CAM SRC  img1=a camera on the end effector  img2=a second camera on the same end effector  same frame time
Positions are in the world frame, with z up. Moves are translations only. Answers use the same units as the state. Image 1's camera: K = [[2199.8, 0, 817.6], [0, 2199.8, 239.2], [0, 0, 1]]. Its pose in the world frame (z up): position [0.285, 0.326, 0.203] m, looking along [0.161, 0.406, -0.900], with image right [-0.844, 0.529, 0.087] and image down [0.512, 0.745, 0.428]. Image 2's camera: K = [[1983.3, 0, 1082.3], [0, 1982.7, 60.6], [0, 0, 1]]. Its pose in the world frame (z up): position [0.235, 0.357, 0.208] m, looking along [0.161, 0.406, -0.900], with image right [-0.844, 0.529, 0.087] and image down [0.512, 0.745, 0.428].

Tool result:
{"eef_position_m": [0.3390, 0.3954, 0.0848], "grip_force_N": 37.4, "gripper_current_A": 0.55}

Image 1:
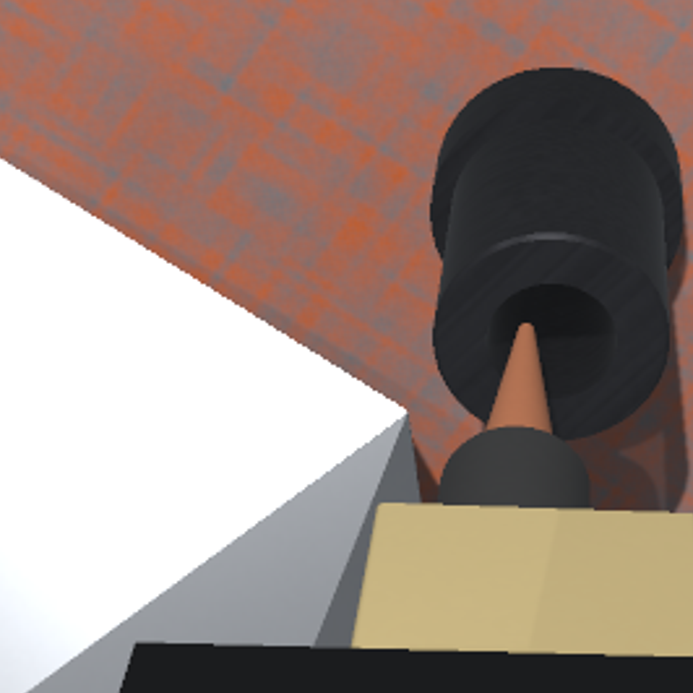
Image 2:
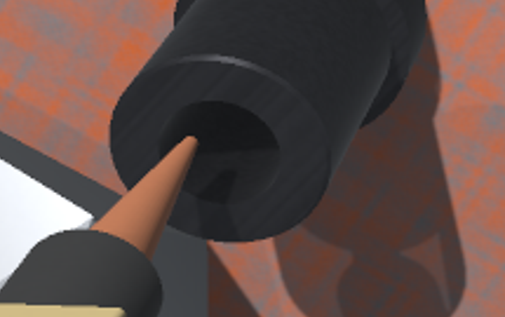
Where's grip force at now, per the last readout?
37.4 N
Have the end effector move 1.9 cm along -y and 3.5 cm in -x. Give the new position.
[0.3040, 0.3764, 0.0848]
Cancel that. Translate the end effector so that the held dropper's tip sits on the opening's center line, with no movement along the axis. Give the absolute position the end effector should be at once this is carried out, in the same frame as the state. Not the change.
[0.3382, 0.3980, 0.0848]
